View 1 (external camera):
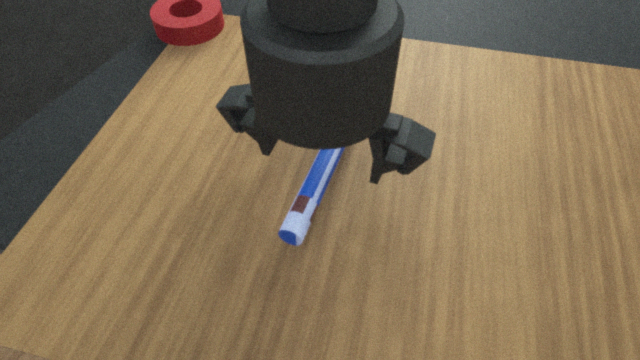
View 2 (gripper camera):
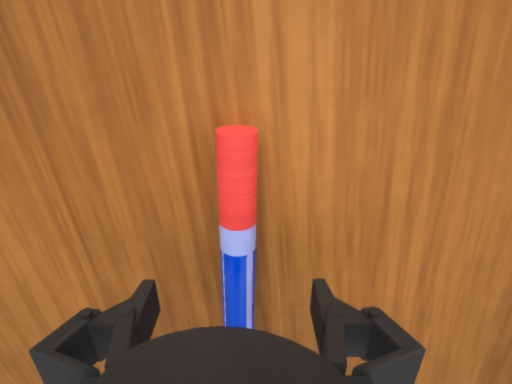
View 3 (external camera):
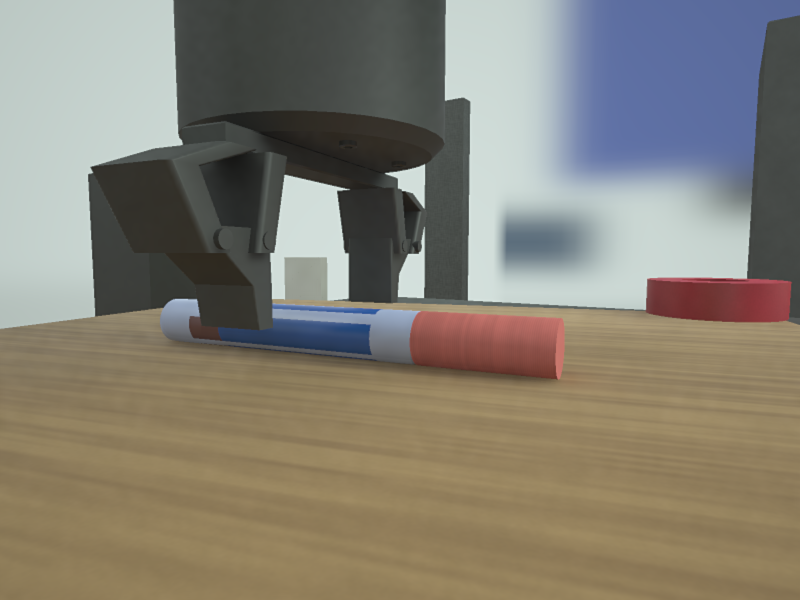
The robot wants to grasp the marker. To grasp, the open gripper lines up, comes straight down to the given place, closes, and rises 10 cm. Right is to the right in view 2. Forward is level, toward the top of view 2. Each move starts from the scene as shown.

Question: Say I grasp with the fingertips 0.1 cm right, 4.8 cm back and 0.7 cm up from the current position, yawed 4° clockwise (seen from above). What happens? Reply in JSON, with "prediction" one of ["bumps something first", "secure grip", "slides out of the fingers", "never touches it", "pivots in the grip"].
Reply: {"prediction": "never touches it"}

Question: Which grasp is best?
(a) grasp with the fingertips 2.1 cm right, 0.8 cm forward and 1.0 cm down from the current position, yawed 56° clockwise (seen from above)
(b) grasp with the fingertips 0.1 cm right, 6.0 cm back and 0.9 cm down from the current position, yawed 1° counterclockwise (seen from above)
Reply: (b)

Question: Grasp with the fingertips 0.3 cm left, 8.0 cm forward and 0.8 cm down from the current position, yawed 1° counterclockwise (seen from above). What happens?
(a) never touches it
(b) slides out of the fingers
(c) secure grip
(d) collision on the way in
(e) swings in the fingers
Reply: c

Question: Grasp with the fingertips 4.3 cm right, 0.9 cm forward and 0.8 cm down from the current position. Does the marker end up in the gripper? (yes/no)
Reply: no

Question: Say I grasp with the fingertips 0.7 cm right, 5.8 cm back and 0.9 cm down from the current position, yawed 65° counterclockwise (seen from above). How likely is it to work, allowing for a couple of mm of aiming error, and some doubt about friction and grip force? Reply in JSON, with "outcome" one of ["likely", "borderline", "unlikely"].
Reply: {"outcome": "unlikely"}

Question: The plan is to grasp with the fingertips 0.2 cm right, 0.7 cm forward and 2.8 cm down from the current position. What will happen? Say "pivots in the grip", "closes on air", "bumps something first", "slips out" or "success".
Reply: bumps something first
